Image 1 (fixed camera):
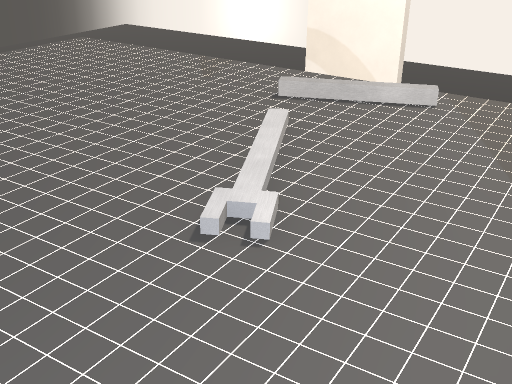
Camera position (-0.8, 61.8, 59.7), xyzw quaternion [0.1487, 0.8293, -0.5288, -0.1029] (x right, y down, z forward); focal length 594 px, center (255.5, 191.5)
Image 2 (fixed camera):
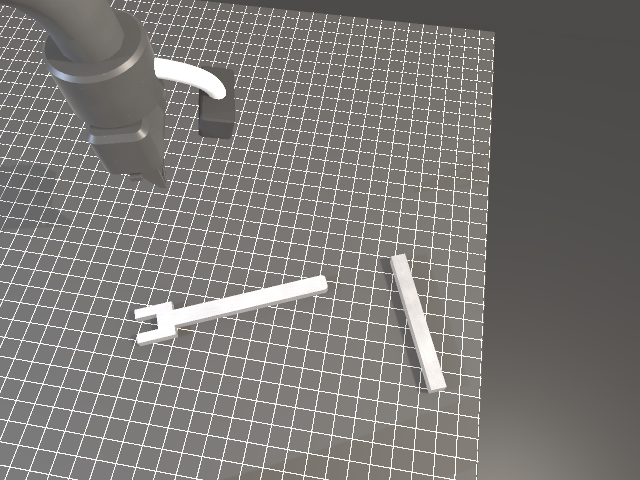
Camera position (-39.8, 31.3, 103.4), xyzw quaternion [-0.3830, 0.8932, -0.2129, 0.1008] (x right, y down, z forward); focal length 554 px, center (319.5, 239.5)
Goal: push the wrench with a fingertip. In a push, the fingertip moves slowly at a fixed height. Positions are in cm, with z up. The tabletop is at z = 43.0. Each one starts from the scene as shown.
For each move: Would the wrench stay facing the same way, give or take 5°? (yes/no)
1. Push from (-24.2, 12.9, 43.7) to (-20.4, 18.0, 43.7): yes
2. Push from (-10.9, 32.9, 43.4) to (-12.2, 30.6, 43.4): yes
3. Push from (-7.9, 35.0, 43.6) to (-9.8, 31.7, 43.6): yes
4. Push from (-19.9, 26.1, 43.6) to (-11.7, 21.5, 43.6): no
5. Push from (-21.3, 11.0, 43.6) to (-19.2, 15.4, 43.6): yes
